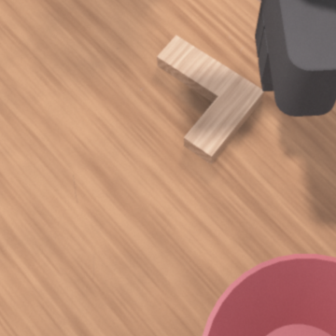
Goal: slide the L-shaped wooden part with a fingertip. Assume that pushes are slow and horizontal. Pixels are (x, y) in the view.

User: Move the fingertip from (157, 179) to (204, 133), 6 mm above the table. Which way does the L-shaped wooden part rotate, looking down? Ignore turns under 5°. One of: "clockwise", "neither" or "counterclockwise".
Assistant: counterclockwise
